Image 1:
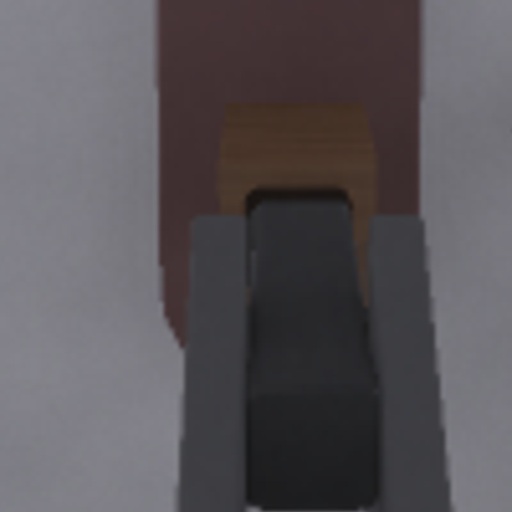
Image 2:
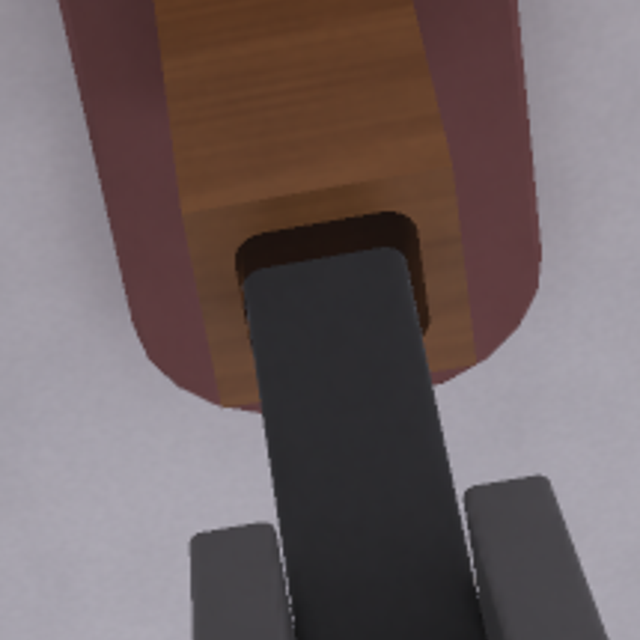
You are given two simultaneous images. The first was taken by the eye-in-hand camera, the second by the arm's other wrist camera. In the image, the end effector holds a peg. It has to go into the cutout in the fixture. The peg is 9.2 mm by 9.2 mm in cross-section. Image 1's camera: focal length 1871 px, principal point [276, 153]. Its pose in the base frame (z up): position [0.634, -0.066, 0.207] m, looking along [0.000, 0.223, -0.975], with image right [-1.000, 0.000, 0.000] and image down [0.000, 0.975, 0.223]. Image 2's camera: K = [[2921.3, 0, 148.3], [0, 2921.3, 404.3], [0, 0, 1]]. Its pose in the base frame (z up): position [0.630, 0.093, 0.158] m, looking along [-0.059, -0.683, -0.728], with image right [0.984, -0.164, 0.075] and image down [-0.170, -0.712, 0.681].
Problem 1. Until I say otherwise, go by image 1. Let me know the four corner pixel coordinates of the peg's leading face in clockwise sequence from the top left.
[258, 204], [346, 204], [345, 288], [258, 288]
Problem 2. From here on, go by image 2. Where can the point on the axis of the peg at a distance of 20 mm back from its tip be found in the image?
[377, 570]
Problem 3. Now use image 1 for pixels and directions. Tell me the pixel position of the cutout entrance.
[297, 239]
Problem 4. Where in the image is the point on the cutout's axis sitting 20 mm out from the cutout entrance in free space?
[300, 301]
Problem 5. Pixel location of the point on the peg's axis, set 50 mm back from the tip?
[311, 441]
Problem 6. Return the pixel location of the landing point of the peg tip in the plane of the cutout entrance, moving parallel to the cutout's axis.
[301, 241]
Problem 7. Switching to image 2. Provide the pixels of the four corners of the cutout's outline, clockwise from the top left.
[229, 238], [414, 205], [432, 342], [255, 373]
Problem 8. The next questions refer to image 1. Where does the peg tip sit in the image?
[302, 246]
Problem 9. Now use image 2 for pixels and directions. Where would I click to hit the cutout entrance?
[333, 291]
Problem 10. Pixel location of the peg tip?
[330, 313]
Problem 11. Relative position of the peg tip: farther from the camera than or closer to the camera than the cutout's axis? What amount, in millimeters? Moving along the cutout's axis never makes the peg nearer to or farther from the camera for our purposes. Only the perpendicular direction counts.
Closer, 0.2 mm
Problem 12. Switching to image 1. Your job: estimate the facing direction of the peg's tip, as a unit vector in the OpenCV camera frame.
[0.00, -0.22, 0.98]
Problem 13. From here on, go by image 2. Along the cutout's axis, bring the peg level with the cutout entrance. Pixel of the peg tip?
[326, 290]
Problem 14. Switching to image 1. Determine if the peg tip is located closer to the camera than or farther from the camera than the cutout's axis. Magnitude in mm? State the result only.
Farther, 0.2 mm
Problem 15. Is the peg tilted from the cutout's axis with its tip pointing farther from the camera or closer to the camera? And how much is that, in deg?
0°
